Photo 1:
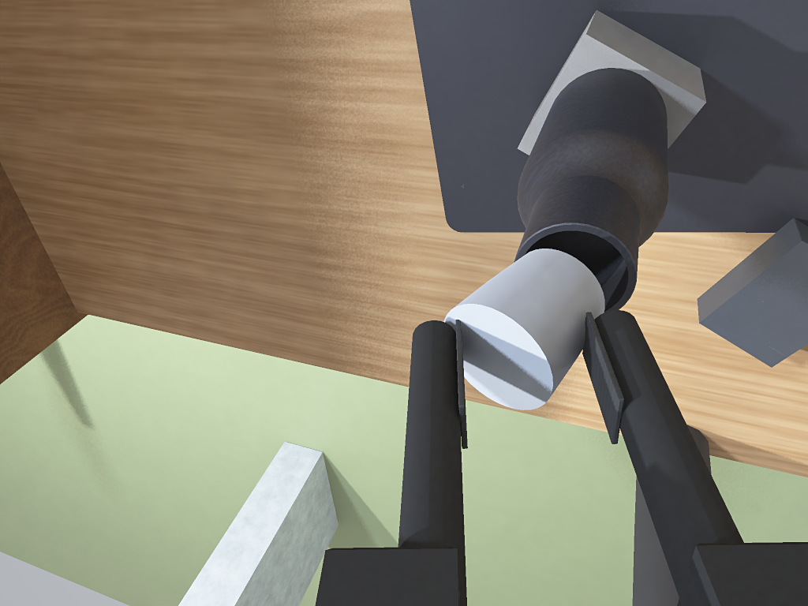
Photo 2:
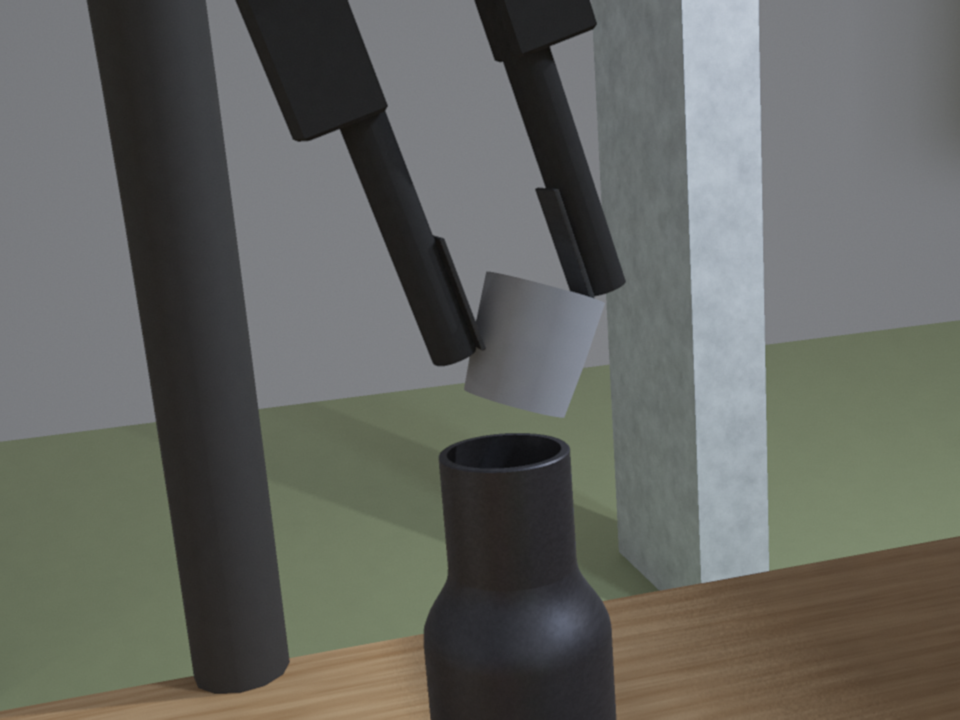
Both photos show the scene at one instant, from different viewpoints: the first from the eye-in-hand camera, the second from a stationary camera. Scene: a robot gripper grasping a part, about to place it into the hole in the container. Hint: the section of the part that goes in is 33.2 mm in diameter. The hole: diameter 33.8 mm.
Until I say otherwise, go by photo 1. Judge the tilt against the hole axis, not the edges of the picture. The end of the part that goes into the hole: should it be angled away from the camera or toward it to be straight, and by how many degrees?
Away from the camera, 5°
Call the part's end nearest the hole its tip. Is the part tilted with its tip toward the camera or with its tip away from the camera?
It's tilted 5° with its tip toward the camera.
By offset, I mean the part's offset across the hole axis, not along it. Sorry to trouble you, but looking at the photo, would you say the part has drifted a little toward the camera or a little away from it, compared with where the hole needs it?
toward
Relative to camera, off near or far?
Near
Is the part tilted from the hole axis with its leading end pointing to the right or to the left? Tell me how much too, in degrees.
21° right
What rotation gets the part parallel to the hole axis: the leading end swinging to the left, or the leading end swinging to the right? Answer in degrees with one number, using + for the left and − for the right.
21
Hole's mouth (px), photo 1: [572, 276]
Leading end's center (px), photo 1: [557, 292]
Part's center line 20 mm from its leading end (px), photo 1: [522, 328]
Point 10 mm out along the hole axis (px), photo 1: [568, 293]
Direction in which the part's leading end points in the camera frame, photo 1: [0.65, -0.53, 0.54]
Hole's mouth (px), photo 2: [503, 450]
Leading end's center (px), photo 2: [514, 402]
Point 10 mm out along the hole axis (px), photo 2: [501, 417]
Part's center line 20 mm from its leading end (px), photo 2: [532, 335]
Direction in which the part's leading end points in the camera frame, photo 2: [-0.26, 0.96, 0.04]
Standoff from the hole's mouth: 15 mm
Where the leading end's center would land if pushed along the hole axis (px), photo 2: [517, 452]
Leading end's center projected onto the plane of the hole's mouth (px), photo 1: [563, 265]
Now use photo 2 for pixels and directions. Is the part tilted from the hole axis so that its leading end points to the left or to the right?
Left
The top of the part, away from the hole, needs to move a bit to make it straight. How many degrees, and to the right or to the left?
19° to the left
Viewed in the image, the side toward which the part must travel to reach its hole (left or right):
Left
